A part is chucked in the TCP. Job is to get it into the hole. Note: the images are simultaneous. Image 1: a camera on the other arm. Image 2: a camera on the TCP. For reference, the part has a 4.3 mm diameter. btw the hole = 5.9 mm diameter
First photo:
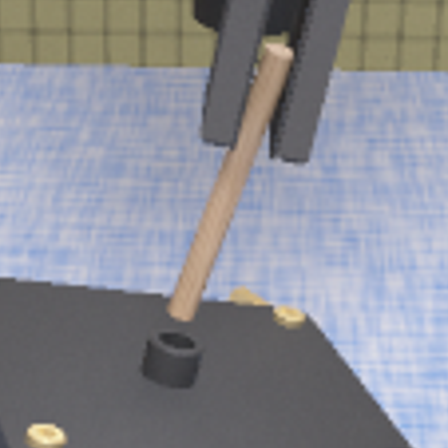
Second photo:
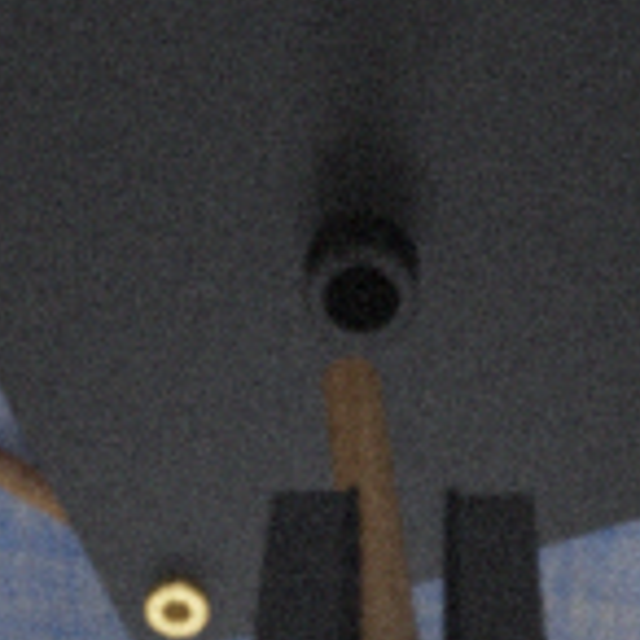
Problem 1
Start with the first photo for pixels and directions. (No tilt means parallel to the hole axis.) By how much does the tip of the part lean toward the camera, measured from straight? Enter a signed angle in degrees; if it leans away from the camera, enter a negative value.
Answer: -7°
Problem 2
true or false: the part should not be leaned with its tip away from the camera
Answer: true
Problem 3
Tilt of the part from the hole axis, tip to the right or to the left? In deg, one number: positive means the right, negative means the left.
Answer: -5
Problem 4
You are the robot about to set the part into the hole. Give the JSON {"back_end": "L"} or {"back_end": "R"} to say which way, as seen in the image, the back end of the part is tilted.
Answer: {"back_end": "R"}
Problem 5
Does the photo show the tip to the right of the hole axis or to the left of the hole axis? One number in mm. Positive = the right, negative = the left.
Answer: -0.6
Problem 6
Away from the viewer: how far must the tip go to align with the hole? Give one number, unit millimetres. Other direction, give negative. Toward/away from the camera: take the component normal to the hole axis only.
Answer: 3.5
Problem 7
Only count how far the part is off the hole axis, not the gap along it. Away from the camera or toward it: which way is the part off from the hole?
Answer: toward
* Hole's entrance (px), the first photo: (177, 340)
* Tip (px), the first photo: (180, 312)
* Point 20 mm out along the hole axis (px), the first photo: (209, 220)
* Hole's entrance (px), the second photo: (361, 300)
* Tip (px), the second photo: (351, 380)
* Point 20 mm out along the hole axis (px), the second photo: (360, 439)
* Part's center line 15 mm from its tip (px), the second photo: (369, 514)
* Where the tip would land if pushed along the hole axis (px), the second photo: (351, 340)
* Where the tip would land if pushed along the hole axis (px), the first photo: (171, 348)
